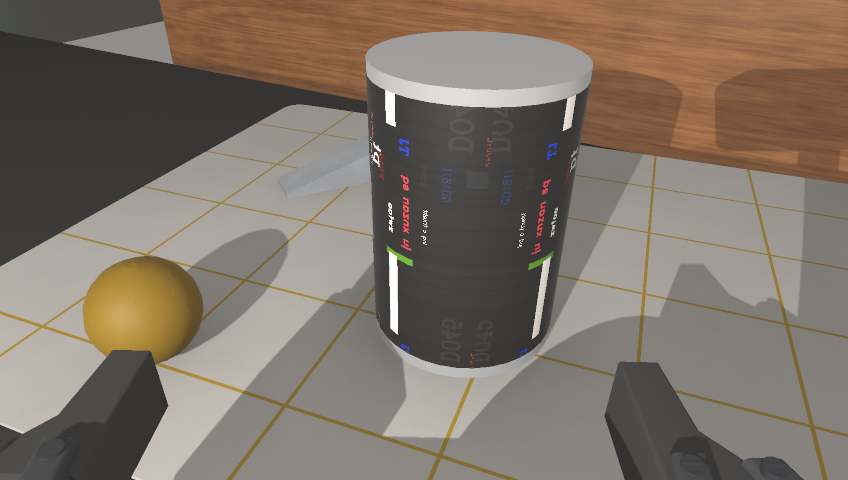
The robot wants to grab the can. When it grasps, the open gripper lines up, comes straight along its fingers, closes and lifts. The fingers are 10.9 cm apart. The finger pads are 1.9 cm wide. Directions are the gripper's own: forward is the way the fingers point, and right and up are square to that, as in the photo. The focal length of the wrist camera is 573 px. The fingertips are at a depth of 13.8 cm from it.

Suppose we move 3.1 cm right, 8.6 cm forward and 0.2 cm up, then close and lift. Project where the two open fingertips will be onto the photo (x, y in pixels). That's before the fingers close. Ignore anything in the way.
(338, 206) and (635, 212)

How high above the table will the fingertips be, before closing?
5.7 cm

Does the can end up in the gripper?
Yes
